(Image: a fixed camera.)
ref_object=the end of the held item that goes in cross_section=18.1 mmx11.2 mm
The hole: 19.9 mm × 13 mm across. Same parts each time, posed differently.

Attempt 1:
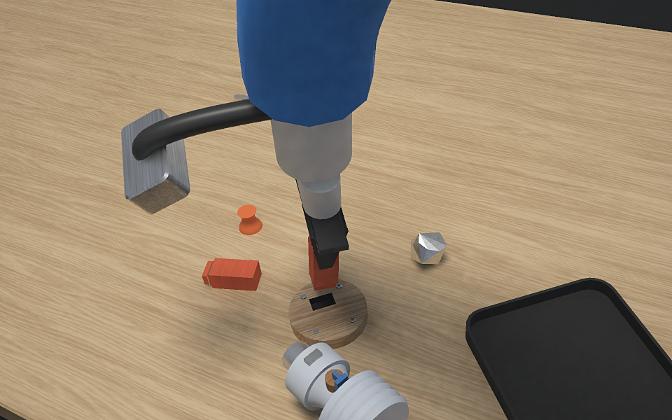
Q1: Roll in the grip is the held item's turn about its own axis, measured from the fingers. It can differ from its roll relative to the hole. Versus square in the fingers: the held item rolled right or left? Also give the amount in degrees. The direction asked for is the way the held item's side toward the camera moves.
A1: right, 2 degrees
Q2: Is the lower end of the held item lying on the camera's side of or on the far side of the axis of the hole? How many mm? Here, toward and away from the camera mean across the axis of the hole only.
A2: far side, 7 mm
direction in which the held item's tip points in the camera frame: [-0.01, 0.78, 0.63]
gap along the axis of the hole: 13 mm

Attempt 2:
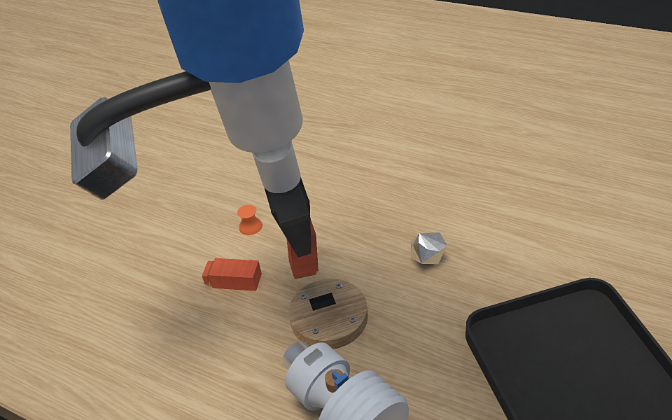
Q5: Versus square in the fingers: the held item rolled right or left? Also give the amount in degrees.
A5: left, 1 degree
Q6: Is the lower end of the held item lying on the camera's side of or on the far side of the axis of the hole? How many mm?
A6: far side, 9 mm
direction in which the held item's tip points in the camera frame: [0.03, 0.75, 0.66]
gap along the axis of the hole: 30 mm

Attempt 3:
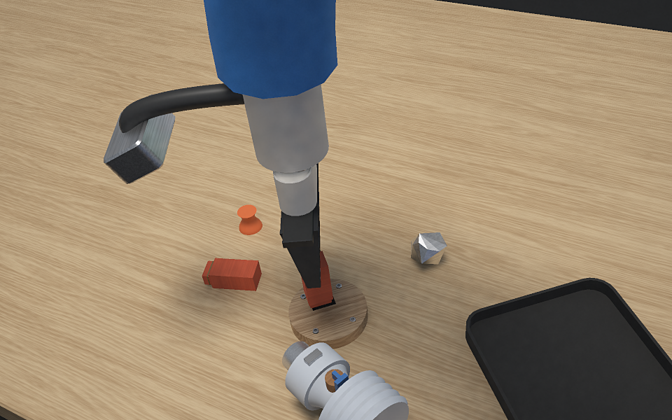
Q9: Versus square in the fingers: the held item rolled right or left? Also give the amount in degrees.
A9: right, 15 degrees
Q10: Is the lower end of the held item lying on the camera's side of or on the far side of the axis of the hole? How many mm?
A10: 0 mm
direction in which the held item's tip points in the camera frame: [0.09, 0.73, 0.68]
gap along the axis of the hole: 2 mm

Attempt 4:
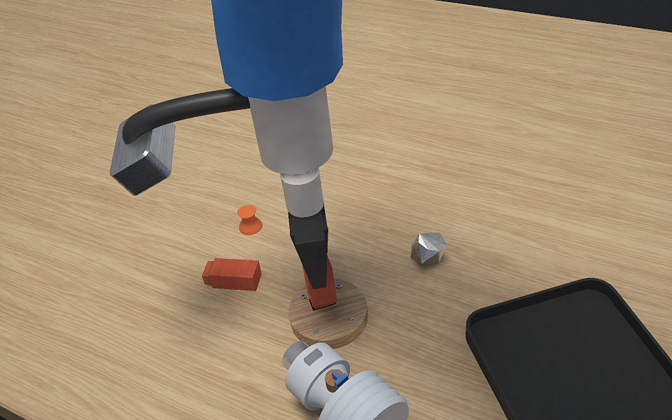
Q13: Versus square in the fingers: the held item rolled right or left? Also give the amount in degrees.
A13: right, 10 degrees
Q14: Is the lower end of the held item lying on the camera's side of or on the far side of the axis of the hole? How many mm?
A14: 0 mm
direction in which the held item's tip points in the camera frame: [0.09, 0.73, 0.68]
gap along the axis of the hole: 0 mm

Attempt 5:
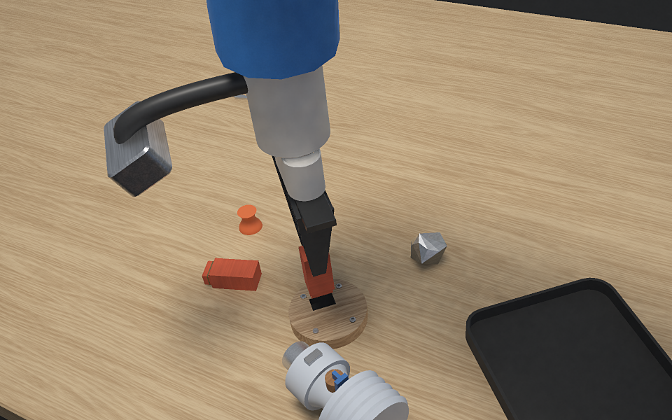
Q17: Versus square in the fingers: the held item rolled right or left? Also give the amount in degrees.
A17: 0 degrees
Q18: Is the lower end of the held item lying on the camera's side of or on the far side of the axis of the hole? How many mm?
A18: 0 mm
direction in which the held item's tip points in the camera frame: [0.09, 0.73, 0.68]
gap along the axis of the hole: 14 mm

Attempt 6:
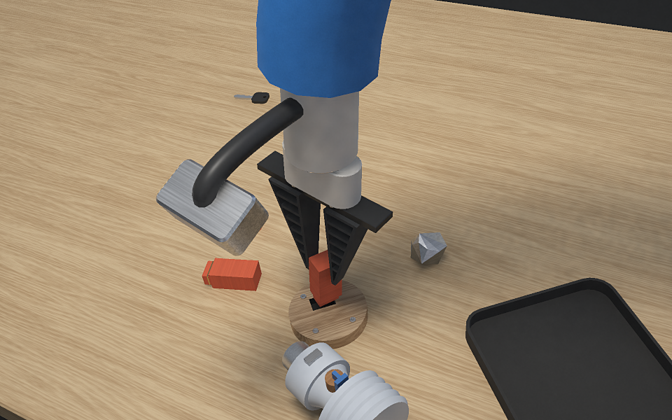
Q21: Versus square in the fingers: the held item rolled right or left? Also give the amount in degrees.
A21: left, 22 degrees
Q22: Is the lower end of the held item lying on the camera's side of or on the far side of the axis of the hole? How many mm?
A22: far side, 2 mm
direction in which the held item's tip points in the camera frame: [0.01, 0.72, 0.69]
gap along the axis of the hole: 1 mm

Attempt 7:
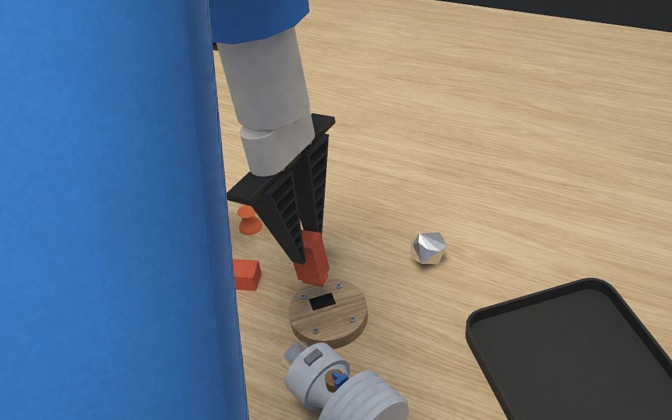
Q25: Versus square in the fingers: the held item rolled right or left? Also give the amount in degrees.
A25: right, 8 degrees
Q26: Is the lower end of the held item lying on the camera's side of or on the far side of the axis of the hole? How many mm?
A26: far side, 2 mm
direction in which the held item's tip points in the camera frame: [0.16, 0.73, 0.66]
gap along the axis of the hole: 25 mm

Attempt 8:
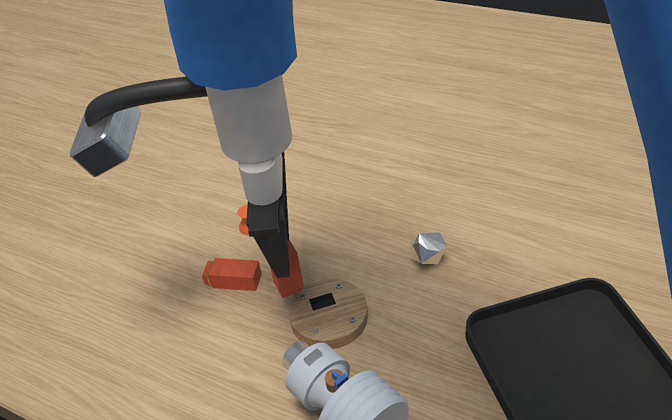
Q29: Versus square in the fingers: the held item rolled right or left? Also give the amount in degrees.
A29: right, 22 degrees
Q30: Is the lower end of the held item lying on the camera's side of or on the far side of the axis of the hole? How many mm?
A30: far side, 16 mm
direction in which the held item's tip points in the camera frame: [0.10, 0.75, 0.66]
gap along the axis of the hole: 3 mm
